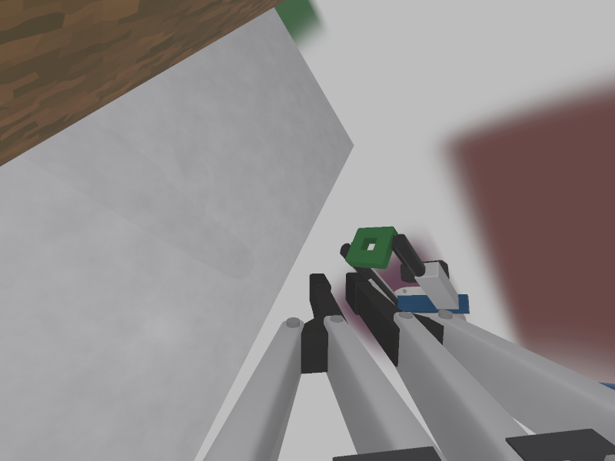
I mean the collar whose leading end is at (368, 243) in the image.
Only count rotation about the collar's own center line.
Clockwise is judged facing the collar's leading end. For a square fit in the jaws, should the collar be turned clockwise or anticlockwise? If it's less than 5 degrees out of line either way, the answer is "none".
anticlockwise
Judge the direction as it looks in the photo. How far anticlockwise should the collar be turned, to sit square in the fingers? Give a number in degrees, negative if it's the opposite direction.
10.6
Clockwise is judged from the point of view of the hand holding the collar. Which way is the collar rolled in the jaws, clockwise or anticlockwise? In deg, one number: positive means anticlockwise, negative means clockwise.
10.6
